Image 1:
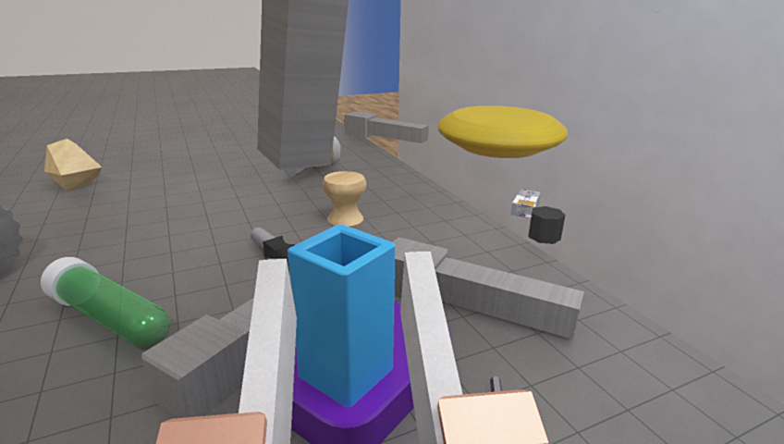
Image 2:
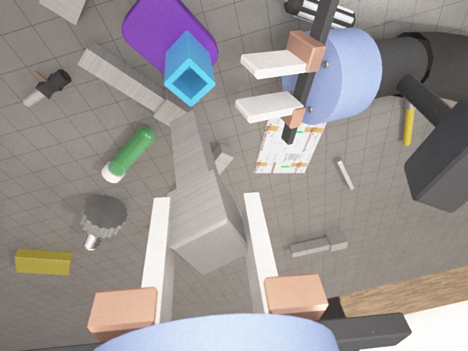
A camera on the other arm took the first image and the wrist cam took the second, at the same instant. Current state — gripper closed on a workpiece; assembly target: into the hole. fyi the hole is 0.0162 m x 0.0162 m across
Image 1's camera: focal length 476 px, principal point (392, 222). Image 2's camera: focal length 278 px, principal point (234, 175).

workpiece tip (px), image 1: (293, 156)
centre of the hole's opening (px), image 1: (342, 246)
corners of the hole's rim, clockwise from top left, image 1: (304, 248), (340, 230), (379, 244), (343, 264)
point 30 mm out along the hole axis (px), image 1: (339, 152)
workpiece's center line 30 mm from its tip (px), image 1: (301, 47)
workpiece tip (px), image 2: (188, 126)
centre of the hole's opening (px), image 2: (190, 84)
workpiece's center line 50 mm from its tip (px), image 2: (198, 174)
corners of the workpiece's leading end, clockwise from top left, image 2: (170, 122), (192, 109), (205, 129), (183, 141)
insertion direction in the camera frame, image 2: [-0.14, -0.71, 0.69]
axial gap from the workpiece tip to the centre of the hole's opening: 28.2 mm
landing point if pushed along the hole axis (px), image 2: (186, 102)
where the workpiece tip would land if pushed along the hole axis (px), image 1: (300, 244)

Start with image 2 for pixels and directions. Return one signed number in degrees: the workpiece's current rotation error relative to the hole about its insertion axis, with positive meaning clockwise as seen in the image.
17

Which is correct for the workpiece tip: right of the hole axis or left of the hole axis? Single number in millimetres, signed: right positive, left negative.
-2.9

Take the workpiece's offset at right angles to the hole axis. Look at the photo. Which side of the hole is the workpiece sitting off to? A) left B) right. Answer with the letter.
A

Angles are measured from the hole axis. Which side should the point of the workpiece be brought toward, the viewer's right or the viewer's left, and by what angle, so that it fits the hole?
The viewer's right, 4°

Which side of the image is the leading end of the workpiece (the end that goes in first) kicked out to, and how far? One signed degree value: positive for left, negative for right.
4°

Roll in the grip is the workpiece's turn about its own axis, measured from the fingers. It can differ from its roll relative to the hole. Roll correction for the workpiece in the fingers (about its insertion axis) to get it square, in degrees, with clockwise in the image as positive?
27°

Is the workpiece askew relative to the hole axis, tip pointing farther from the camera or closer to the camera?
farther

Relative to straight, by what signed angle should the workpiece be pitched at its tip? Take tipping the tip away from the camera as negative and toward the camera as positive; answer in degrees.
+8°

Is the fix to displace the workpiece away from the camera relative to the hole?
No
